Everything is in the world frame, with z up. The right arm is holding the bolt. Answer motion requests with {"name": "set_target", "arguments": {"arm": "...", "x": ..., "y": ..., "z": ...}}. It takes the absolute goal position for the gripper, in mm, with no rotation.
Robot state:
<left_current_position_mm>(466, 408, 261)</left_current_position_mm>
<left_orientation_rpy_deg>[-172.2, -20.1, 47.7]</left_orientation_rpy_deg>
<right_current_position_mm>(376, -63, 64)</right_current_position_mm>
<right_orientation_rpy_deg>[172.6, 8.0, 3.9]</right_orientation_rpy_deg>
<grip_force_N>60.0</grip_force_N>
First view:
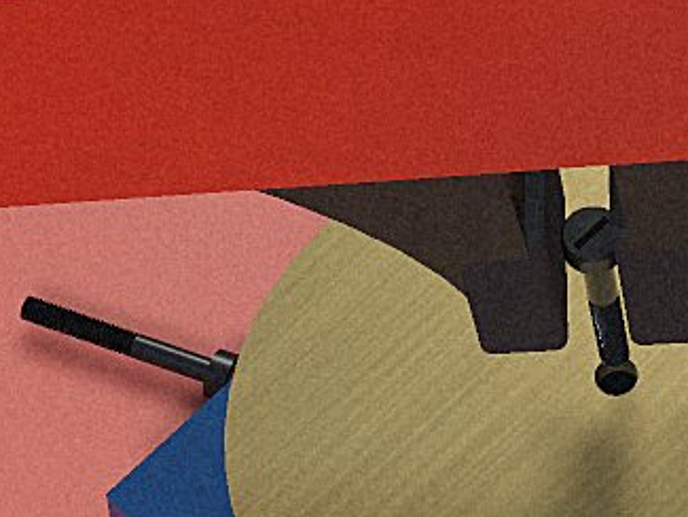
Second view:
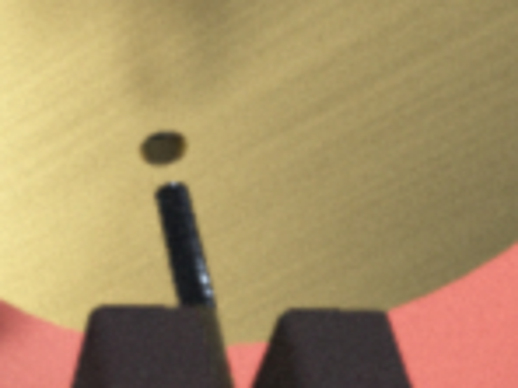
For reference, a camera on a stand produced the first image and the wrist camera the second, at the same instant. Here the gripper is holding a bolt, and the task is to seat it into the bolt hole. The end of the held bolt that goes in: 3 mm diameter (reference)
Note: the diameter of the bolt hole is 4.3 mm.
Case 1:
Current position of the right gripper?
(376, -63, 64)
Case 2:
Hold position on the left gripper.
{"name": "set_target", "arguments": {"arm": "left", "x": 466, "y": 408, "z": 261}}
